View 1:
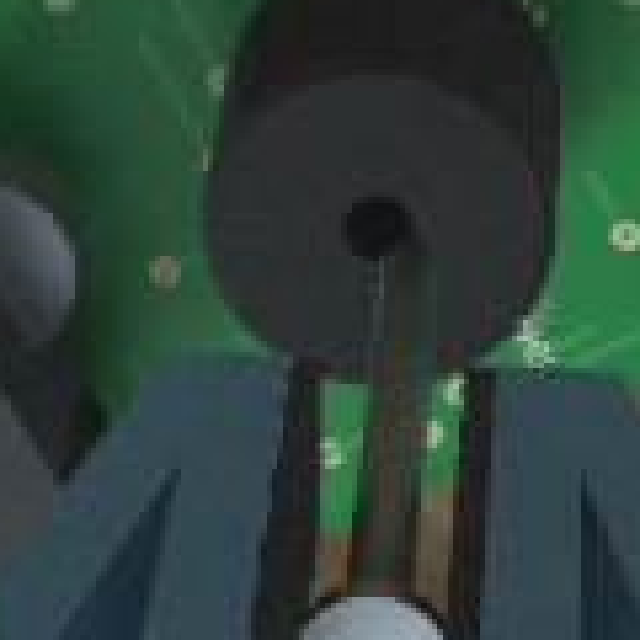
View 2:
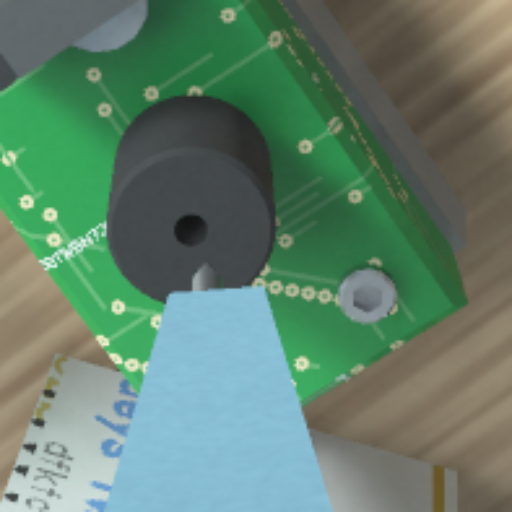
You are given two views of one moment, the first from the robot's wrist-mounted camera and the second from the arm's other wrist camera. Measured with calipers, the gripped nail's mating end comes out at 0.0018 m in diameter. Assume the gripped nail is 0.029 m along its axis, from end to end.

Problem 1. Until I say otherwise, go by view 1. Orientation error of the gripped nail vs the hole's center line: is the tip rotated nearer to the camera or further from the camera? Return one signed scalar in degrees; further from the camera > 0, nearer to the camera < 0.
+1
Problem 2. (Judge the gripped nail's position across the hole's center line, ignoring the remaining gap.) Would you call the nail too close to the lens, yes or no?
Yes
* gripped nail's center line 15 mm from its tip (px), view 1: (394,436)
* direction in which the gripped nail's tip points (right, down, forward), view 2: [-0.02, -0.19, 0.98]
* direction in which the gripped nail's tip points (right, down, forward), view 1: [0.03, -0.35, 0.94]
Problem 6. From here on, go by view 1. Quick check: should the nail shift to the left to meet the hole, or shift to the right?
It should shift to the left.
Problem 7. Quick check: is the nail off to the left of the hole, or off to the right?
It's off to the right.
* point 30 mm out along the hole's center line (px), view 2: (184,463)
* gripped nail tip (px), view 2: (207,263)
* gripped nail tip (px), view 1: (414,236)
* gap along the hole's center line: 3 mm
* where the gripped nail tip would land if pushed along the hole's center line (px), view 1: (418,203)
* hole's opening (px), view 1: (377,229)
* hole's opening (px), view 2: (191,230)
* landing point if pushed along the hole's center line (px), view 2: (207,247)
